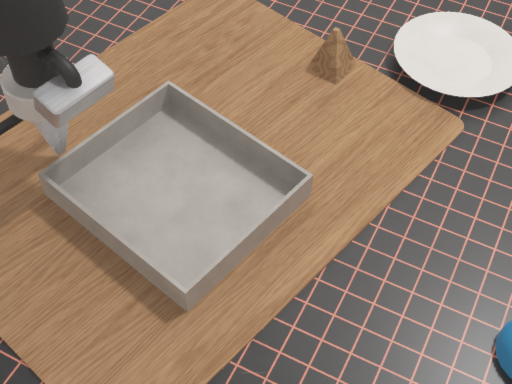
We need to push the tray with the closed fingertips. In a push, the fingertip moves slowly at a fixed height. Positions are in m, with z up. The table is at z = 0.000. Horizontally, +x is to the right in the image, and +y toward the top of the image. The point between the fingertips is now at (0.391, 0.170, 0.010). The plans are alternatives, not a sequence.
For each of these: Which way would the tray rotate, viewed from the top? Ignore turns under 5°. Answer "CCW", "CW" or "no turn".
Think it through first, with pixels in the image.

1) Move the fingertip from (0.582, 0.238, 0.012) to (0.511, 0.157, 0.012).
Center of mass: (177, 189)
Path: (247, 105) to (176, 161)
Looking along the push, its line passes 0.024 m right of the center of mass.
Pushing on the right turns it counterclockwise.
Answer: CCW

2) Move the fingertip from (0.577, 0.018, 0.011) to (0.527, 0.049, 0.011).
Center of mass: (177, 189)
Path: (240, 281) to (186, 251)
Looking along the push, its line passes 0.057 m left of the center of mass.
Pushing on the left turns it clockwise.
Answer: CW

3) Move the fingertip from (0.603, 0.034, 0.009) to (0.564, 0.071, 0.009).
Center of mass: (177, 189)
Path: (269, 267) to (227, 233)
Looking along the push, its line passes 0.003 m left of the center of mass.
That leaves almost no lever to turn it.
Answer: no turn

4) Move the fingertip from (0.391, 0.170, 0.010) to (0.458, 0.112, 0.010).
Center of mass: (177, 189)
Path: (60, 152) to (119, 197)
Looking along the push, its line passes 0.046 m right of the center of mass.
Pushing on the right turns it counterclockwise.
Answer: CCW

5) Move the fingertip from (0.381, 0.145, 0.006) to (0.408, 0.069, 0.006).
Center of mass: (177, 189)
Path: (47, 173) to (62, 235)
Looking along the push, its line passes 0.118 m right of the center of mass.
Pushing on the right turns it counterclockwise.
Answer: CCW
